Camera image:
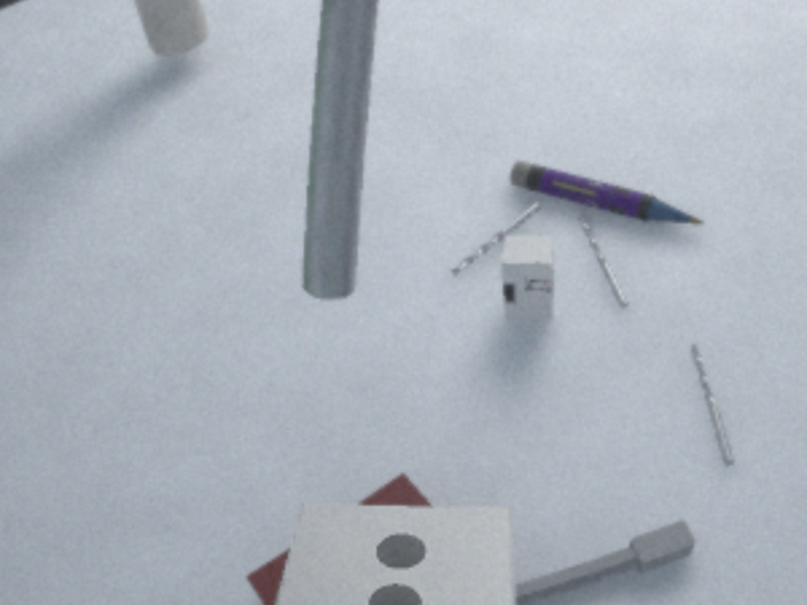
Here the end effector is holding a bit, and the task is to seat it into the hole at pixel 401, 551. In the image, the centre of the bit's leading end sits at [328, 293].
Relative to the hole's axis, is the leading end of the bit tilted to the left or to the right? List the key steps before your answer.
Leading end at [328, 293]
20 mm back along its center line: [342, 83]
If it were straight, that would be at [312, 89]
The difference has a component of 30.1 px to the right
At about 11.18 px/mm, that's 30.1 / 11.18 = 2.7 mm
Its rear end leans asin(2.7 / 20) = 8° that way, so its leading end points to the left
Answer: Left
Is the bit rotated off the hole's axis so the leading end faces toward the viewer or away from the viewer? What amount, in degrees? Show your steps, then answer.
If it were straight, the bit would be seen about 62° from end-on
It's seen about 71° from end-on
Its rear end leans 71 - 62 = 9° away from the viewer, so its leading end points toward the viewer
Answer: Toward, 9°
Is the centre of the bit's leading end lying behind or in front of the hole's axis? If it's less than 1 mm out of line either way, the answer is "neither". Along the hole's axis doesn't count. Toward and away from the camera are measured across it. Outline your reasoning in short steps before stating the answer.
Leading end at [328, 293], hole at [401, 551]
Gap along the axis ≈ 30.1 mm
Pushed straight in, it lands at [354, 522]
Its miss has a component of 33.0 px away from the viewer
Scale that way ≈ 6.13 px/mm
Offset = 33.0 / 6.13 = 5.4 mm
Answer: Behind
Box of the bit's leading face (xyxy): [307, 286, 349, 300]
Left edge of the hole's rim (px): [376, 553]
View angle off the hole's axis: 44°
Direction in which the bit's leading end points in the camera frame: [-0.10, 0.98, 0.19]
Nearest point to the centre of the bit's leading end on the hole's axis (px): [382, 316]
